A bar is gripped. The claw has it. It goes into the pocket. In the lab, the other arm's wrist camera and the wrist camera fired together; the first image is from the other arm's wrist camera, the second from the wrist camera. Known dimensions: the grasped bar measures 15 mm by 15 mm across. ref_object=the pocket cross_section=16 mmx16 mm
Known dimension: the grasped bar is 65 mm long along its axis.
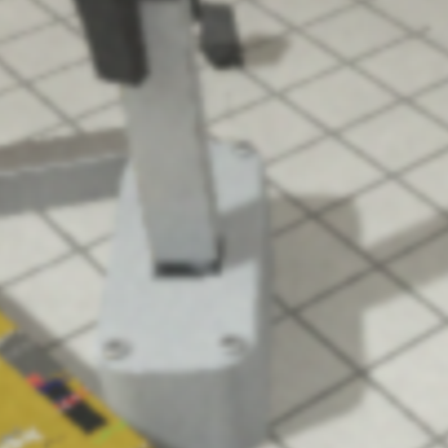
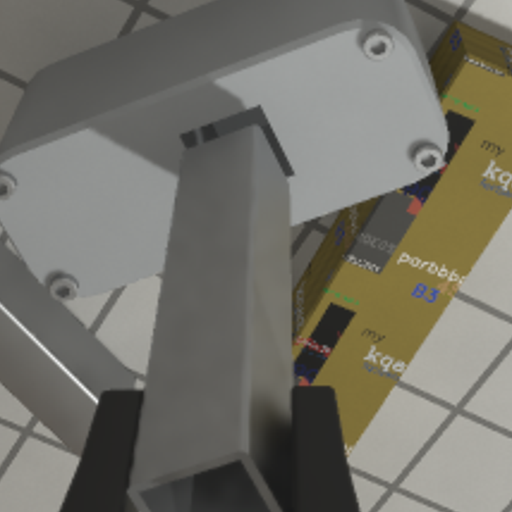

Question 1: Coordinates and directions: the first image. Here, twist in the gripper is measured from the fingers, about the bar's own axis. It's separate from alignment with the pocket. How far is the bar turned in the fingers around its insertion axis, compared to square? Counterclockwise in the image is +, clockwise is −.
22°
